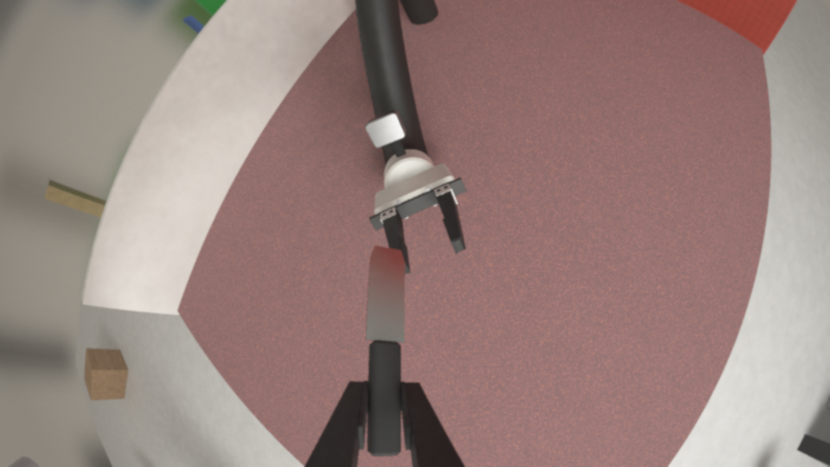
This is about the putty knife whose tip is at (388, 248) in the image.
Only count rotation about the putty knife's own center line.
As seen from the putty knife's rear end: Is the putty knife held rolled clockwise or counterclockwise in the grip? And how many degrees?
19 deg clockwise
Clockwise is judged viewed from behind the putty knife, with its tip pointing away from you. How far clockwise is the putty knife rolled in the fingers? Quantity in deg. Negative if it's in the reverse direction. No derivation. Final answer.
+19
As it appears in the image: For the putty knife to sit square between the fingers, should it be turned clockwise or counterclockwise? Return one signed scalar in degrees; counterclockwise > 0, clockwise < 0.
+19
